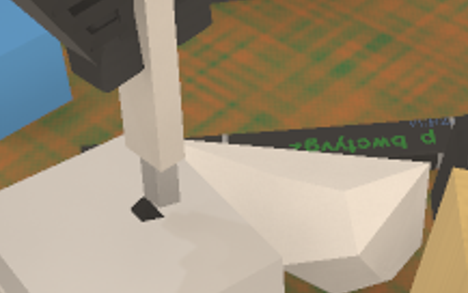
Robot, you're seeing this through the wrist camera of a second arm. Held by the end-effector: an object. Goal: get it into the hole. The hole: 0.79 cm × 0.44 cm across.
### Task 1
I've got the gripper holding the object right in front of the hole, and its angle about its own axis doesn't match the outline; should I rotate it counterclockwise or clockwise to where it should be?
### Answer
Rotate it 9° clockwise.
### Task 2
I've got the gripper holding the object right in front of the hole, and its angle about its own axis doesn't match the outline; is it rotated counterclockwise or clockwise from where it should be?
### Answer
It's rotated 9° counterclockwise from where it should be.
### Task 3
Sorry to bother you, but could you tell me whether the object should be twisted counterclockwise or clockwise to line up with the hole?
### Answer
Clockwise
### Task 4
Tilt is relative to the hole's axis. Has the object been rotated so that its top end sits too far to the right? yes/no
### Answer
yes
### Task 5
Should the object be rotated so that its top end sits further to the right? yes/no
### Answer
no
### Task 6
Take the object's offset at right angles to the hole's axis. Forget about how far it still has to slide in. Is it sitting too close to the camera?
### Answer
Yes
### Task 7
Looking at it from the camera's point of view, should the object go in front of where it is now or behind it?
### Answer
behind
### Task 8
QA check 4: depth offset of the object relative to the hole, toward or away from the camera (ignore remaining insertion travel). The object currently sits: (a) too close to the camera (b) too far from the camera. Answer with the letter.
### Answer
a
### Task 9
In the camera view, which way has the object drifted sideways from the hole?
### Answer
To the right
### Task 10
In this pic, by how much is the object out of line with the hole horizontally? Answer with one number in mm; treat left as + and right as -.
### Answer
-3 mm
